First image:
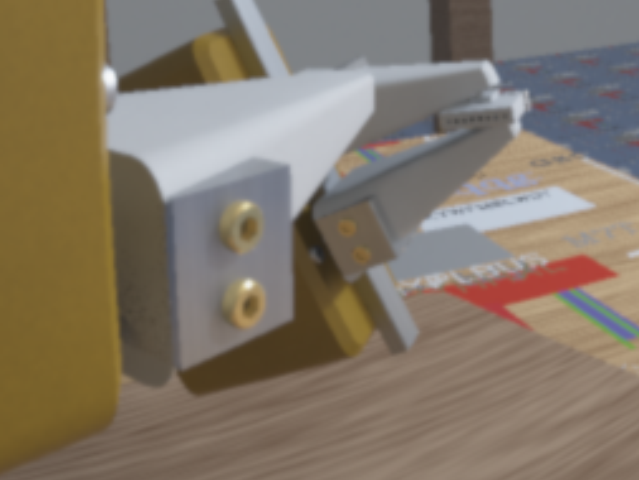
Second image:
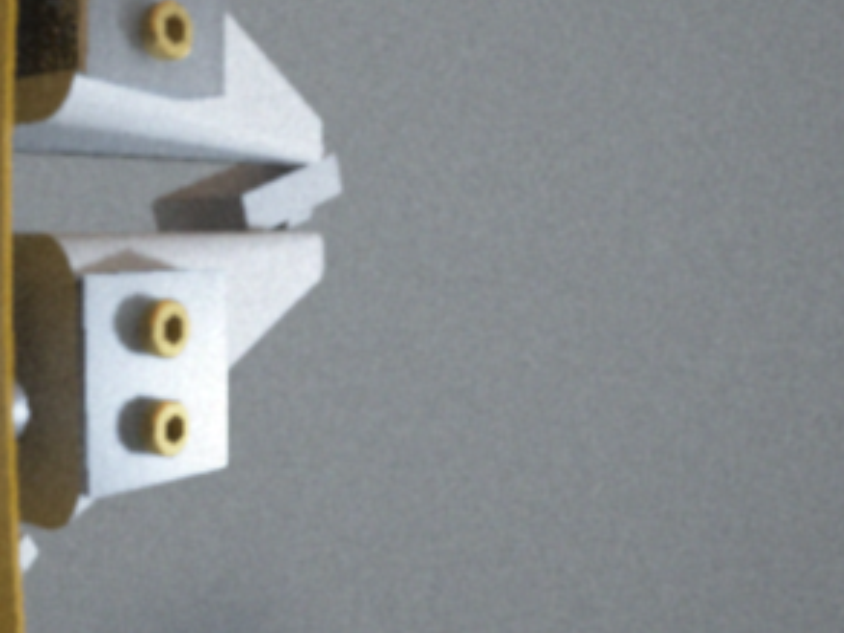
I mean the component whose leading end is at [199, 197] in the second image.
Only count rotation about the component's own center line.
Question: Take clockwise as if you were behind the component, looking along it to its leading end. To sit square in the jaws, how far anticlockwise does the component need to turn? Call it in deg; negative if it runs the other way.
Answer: -16.9
